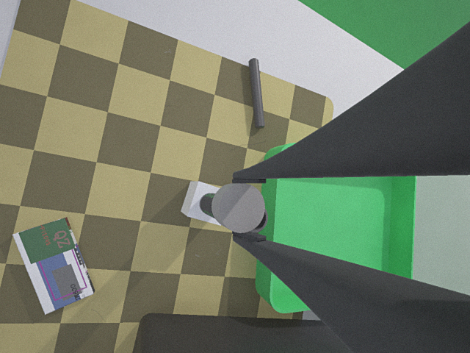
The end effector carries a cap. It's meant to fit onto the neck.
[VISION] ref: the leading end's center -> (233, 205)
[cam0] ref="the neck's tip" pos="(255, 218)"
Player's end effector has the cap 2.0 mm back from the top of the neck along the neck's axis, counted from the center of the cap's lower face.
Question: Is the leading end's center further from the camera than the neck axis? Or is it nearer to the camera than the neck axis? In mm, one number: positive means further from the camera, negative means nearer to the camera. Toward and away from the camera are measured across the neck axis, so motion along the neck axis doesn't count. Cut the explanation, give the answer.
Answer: -12.7

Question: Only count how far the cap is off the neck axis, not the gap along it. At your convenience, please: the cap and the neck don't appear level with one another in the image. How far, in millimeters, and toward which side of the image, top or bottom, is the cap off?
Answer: Toward the top, 2.6 mm

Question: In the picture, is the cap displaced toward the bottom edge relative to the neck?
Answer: No
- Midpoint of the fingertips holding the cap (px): (235, 206)
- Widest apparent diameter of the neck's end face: 30 px
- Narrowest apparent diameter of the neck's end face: 26 px
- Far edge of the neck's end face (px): (267, 221)
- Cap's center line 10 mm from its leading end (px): (241, 207)
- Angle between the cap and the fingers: 13 degrees
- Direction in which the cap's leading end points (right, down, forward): [-0.36, 0.01, 0.93]
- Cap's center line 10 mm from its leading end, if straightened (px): (241, 207)
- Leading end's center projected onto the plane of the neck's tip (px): (231, 205)
